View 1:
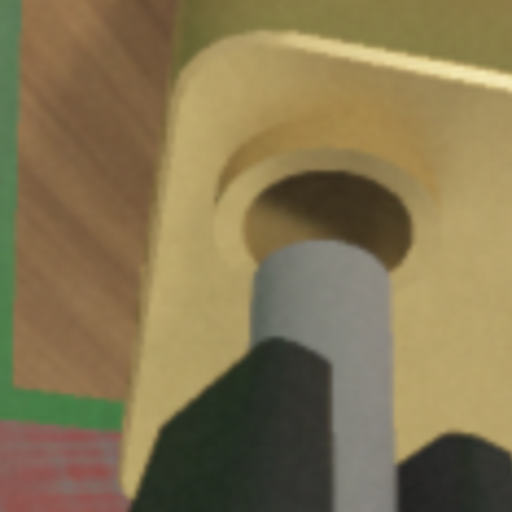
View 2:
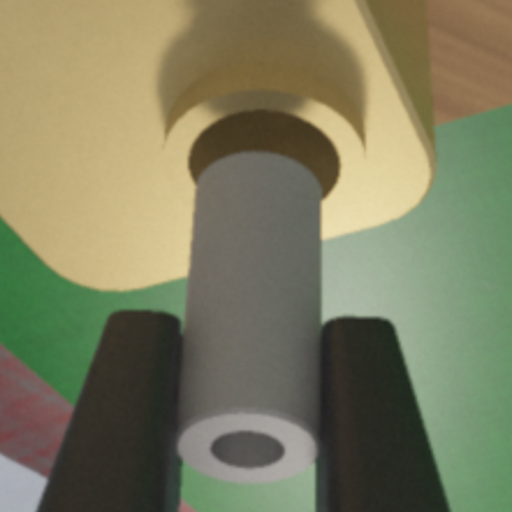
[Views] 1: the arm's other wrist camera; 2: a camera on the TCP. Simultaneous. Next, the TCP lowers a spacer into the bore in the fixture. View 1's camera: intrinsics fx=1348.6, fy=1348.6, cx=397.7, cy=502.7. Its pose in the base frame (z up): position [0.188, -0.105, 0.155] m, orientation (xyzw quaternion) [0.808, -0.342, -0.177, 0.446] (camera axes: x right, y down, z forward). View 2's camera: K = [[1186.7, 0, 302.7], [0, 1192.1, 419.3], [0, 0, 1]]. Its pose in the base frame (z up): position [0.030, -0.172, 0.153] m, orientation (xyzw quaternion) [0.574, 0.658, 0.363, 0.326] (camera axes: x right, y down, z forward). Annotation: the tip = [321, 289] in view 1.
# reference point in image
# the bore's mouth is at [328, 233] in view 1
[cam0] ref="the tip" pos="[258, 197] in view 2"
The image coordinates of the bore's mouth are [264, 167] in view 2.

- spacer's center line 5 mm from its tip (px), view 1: [321, 332]
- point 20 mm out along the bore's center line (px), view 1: [326, 409]
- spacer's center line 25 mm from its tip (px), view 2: [249, 412]
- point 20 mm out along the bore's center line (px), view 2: [258, 325]
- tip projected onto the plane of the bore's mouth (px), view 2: [260, 156]
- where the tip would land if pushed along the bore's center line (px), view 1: [322, 244]
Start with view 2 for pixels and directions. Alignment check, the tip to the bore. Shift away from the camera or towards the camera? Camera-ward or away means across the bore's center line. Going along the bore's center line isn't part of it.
away
